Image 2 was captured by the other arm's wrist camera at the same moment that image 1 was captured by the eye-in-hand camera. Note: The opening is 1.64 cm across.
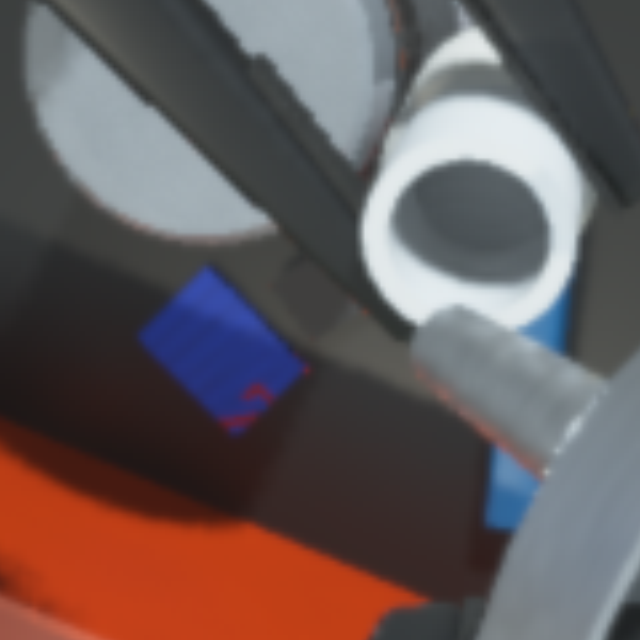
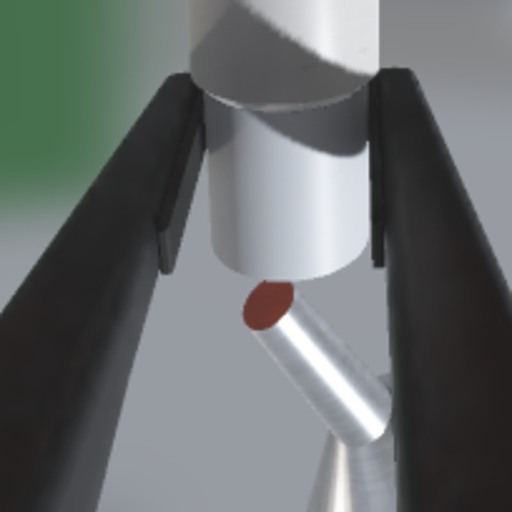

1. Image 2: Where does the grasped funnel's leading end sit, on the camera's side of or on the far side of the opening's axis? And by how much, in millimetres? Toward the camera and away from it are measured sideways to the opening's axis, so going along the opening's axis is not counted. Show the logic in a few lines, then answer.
Image 2: tip at (268, 302), opening at (290, 232)
Image 1: tip at (451, 347), opening at (469, 237)
Let g be the gap along the axis, d the offset away from image 2's camera, and s the offset to the right in image 2
s ≈ -3.4 mm
In image 2 it looks 9.1 mm out along the axis: 0.85 g - 0.53 d - 0.01 s = 9.1
In image 1 it looks 10.2 mm out along the axis: 0.31 g + 0.65 d - 0.69 s = 10.2
Solving: g = 14.0 mm, d = 5.4 mm
So: far side, 5.4 mm

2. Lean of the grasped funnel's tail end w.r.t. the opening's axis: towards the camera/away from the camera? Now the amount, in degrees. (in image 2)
away, 15 deg

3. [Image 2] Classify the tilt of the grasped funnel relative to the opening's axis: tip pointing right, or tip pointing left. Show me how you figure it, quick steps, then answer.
Tip at (268, 302)
30 mm back along its center line: (361, 411)
If it were straight, that would be at (274, 480)
The difference has a component of 90.2 px right
At about 6.56 px/mm, that's 90.2 / 6.56 = 13.8 mm
Its tail end leans asin(13.8 / 30) = 27° that way, so its tip points left
So: left

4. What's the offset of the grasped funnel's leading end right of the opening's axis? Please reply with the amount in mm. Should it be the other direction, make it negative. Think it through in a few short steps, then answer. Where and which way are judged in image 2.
Tip at (268, 302), opening at (290, 232)
Gap along the axis ≈ 14.1 mm
Pushed straight in, it lands at (265, 212)
Its miss has a component of 25.0 px left
Scale that way ≈ 7.42 px/mm
Offset = 25.0 / 7.42 = 3.4 mm
So: -3.4
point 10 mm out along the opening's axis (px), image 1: (459, 269)
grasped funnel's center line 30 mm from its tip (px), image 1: (610, 456)
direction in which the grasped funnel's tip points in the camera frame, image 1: [-0.53, -0.24, 0.82]
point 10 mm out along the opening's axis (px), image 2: (292, 299)
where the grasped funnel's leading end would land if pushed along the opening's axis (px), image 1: (466, 297)
